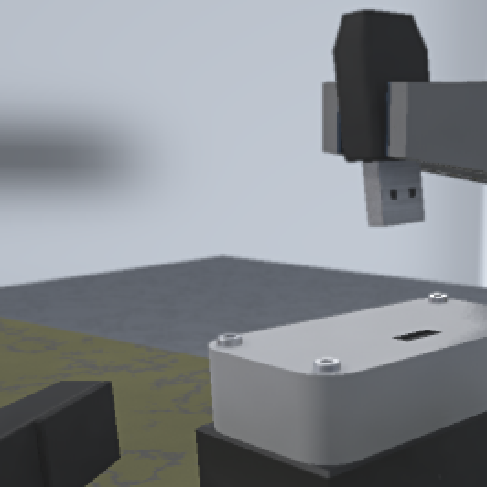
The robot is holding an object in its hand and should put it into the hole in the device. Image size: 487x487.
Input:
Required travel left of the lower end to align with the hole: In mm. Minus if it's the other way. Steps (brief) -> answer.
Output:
Lower end at (397, 224), hole at (417, 335)
Gap along the axis ≈ 26.1 mm
Pushed straight in, it lands at (396, 353)
Its miss has a component of 20.7 px left
Scale that way ≈ 4.64 px/mm
Offset = 20.7 / 4.64 = 4.5 mm
Final answer: -4.5
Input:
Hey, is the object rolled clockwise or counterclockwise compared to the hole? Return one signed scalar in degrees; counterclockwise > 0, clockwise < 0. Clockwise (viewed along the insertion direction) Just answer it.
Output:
-1
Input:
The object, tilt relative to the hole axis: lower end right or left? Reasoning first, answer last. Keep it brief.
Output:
Lower end at (397, 224)
30 mm back along its center line: (382, 57)
If it were straight, that would be at (397, 57)
The difference has a component of 15.9 px left
At about 5.45 px/mm, that's 15.9 / 5.45 = 2.9 mm
Its top leans asin(2.9 / 30) = 6° that way, so its lower end points right
Final answer: right
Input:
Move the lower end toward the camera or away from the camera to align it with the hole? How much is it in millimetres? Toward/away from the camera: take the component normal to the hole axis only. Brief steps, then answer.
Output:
Lower end at (397, 224), hole at (417, 335)
Gap along the axis ≈ 26.1 mm
Pushed straight in, it lands at (396, 353)
Its miss has a component of 18.9 px toward the camera
Scale that way ≈ 1.08 px/mm
Offset = 18.9 / 1.08 = 17.5 mm
Final answer: away, 17.5 mm
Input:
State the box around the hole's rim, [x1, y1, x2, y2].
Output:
[391, 329, 443, 341]
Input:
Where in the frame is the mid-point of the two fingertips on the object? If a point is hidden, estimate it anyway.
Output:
(363, 118)
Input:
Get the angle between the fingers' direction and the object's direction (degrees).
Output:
93 degrees
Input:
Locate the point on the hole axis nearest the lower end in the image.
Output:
(419, 216)
